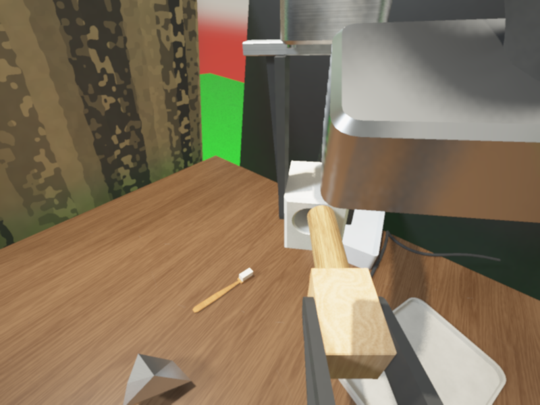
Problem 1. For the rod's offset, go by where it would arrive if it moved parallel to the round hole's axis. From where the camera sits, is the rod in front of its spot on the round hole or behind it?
in front
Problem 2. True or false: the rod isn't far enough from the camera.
True
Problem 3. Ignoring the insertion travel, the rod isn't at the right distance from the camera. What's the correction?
Move it farther from the camera.
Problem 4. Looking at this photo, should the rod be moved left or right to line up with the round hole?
It should be moved left.
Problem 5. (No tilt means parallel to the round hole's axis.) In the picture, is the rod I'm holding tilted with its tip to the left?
Yes
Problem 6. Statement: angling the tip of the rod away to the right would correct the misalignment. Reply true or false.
true
